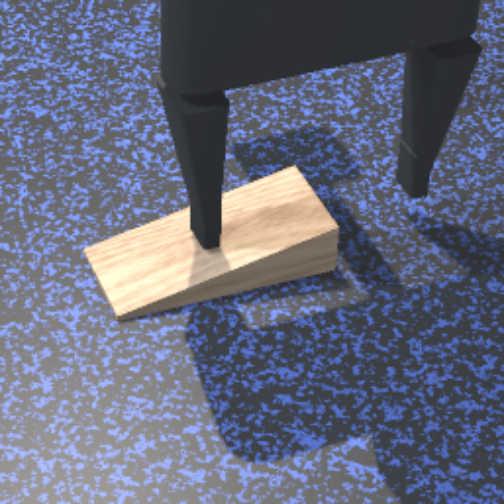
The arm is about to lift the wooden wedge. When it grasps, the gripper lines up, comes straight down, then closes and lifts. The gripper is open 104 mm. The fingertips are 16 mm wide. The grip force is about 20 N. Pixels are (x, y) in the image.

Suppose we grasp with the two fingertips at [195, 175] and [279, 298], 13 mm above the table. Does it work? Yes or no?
Yes
